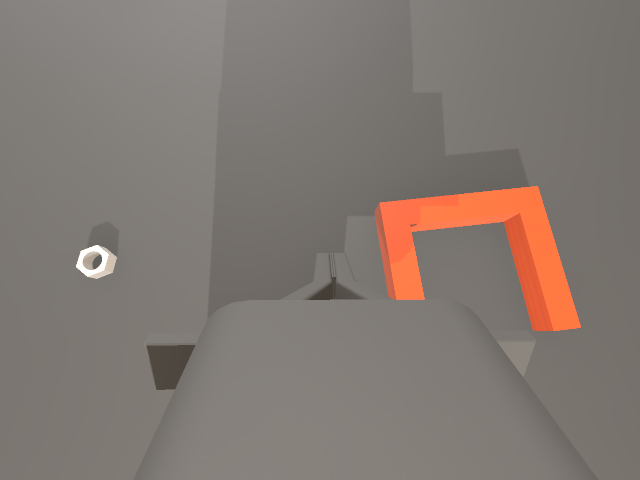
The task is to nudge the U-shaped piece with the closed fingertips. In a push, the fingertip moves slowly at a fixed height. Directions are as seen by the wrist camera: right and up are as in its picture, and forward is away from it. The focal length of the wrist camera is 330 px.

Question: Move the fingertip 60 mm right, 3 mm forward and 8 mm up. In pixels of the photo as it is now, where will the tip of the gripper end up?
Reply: (436, 251)

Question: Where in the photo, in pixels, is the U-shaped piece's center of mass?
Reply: (465, 249)

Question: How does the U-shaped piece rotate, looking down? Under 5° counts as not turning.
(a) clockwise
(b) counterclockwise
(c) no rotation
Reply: c

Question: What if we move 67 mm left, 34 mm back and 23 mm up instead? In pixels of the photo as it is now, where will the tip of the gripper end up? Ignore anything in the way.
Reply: (187, 221)

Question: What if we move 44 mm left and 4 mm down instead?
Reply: (252, 271)

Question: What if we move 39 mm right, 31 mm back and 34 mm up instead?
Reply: (417, 197)
